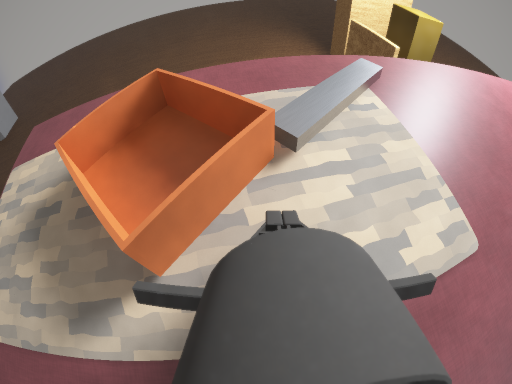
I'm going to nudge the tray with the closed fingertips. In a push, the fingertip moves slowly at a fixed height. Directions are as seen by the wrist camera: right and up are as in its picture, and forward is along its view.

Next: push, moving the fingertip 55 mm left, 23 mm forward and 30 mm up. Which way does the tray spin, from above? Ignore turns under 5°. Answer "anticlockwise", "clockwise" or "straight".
straight
